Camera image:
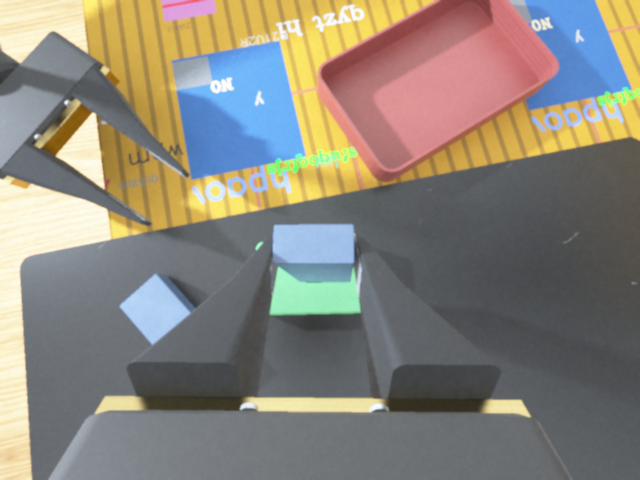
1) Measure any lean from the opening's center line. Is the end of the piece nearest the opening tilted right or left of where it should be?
right

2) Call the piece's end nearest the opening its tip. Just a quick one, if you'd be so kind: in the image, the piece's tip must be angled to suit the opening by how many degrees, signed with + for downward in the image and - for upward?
-3°

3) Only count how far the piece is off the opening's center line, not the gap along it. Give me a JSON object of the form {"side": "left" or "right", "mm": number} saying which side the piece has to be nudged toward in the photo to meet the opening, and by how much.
{"side": "right", "mm": 3.9}

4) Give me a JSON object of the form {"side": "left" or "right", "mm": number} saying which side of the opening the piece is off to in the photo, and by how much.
{"side": "left", "mm": 3.9}

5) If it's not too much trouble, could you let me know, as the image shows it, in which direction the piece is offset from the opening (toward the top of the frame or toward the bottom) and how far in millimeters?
Toward the bottom of the frame, 1.8 mm

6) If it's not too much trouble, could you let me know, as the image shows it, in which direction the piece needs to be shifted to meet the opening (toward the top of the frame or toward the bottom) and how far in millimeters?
Toward the top of the frame, 1.8 mm

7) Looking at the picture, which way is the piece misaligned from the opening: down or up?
Down
